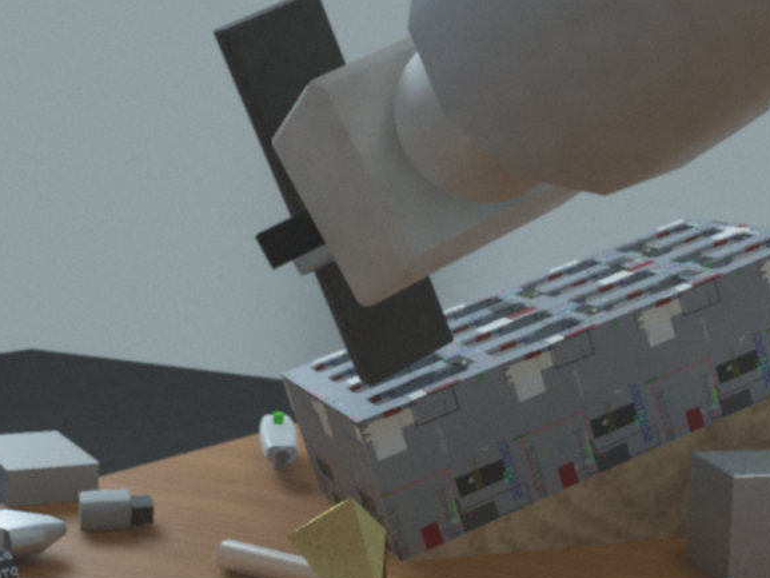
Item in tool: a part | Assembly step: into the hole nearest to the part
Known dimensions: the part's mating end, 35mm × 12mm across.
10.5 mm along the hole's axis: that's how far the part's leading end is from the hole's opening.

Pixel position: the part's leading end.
(407, 360)
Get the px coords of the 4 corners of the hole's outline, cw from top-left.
(366, 398), (457, 362), (470, 367), (378, 405)
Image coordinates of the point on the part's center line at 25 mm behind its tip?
(381, 297)
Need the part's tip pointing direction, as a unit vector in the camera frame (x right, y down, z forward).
[0.32, 0.89, 0.33]
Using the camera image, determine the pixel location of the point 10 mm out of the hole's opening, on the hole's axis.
(410, 357)
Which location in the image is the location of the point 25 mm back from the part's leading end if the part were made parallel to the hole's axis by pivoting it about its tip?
(386, 294)
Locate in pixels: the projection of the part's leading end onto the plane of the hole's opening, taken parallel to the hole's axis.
(416, 388)
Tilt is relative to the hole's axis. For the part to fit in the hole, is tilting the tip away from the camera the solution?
No
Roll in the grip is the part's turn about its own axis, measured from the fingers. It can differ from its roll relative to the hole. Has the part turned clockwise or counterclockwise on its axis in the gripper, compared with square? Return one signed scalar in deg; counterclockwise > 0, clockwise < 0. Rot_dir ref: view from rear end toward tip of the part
0
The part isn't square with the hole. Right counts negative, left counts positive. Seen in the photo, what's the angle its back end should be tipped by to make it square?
-4°
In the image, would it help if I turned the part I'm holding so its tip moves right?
No
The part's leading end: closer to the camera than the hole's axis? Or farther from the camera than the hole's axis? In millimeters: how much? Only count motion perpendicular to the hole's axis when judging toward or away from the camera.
5.2 mm closer
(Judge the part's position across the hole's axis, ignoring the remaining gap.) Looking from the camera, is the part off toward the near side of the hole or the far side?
Near side
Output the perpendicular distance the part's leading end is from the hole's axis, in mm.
5.3
